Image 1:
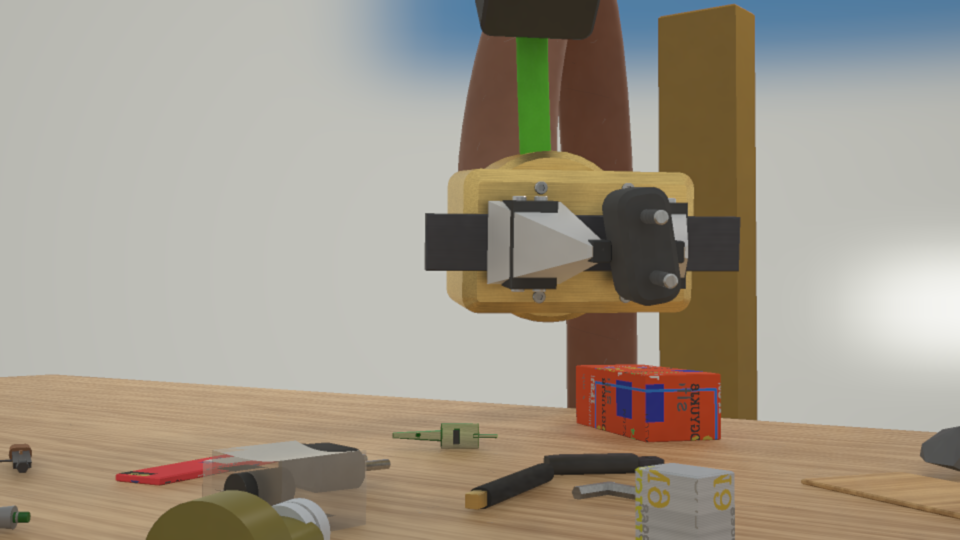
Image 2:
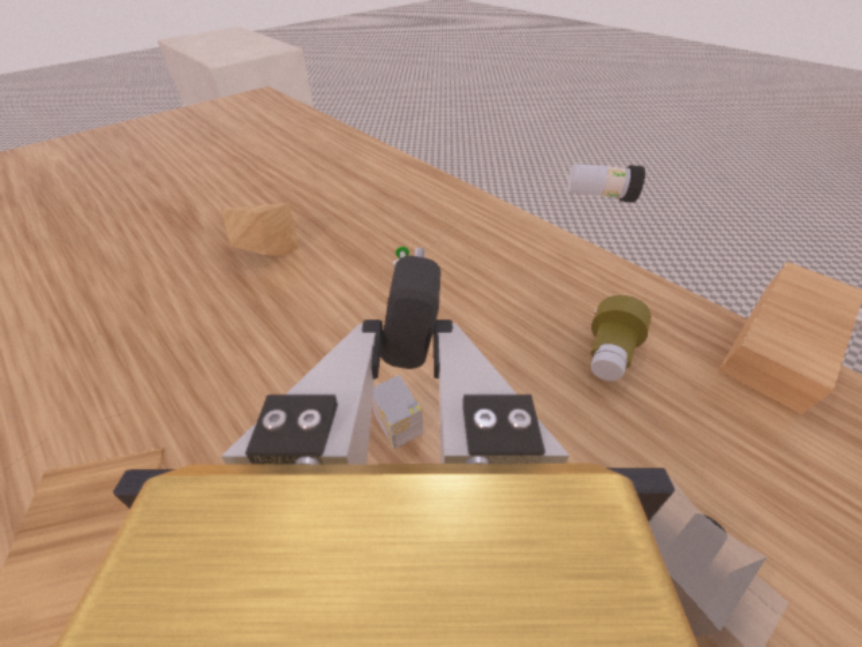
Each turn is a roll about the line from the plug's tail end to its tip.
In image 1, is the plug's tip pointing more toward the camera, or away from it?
toward
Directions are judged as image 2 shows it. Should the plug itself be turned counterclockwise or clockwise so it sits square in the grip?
counterclockwise
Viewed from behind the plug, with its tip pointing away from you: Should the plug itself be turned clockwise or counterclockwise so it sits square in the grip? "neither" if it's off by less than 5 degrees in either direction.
counterclockwise
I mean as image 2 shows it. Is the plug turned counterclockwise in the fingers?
no
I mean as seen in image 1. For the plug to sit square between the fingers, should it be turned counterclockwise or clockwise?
clockwise
